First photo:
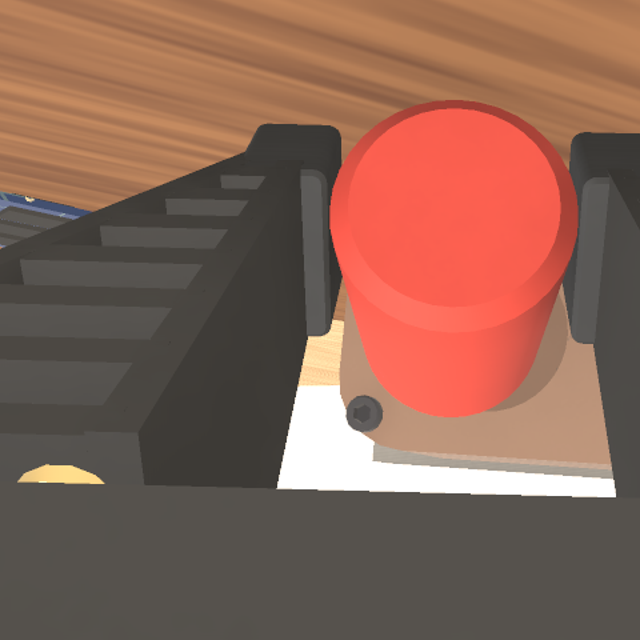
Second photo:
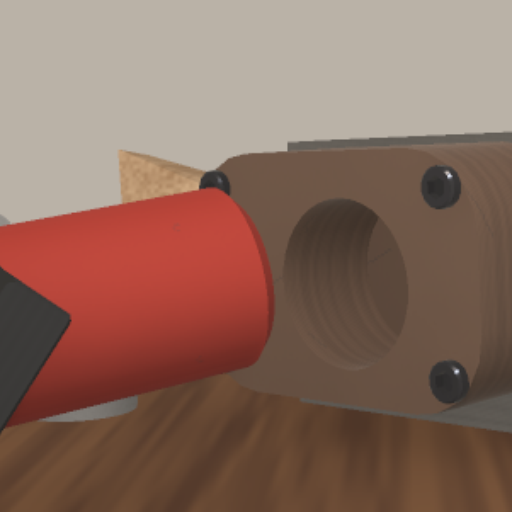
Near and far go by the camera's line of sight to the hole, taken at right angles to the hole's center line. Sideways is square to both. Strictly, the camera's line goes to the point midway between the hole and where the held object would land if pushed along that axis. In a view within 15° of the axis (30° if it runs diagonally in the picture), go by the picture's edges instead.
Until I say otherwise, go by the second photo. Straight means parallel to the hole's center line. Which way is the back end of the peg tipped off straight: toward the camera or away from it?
The back end is tipped away from the camera.
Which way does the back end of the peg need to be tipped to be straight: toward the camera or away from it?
The back end needs to be tipped toward the camera.
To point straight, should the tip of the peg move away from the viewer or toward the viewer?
away
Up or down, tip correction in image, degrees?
Down 4°
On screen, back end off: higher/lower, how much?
Lower, 4°
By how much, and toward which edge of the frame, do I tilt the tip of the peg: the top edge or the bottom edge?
4° toward the bottom edge
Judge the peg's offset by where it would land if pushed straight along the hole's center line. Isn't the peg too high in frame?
Yes
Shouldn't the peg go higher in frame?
No
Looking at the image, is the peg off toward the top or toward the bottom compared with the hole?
It's off toward the top of the image.
